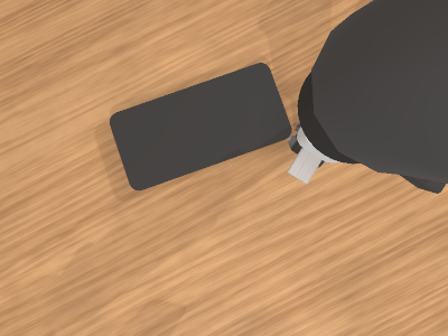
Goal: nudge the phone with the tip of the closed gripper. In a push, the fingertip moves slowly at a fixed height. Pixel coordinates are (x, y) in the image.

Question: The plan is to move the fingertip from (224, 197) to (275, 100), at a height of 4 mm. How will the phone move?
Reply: It slides, and turns counterclockwise by about 25° (seen from above).
